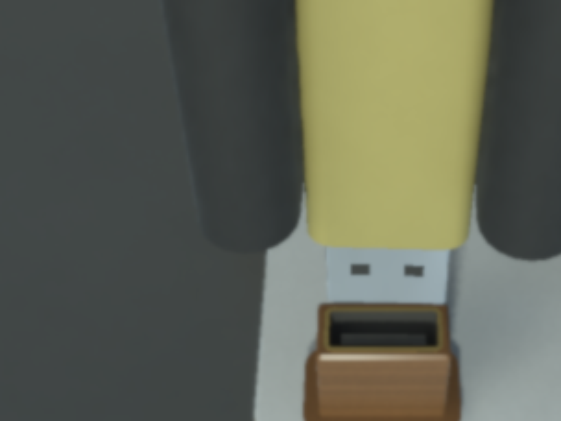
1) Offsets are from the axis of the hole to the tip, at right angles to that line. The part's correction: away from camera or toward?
Away from the camera.

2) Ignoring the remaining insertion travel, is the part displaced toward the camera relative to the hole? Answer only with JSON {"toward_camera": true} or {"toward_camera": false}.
{"toward_camera": true}
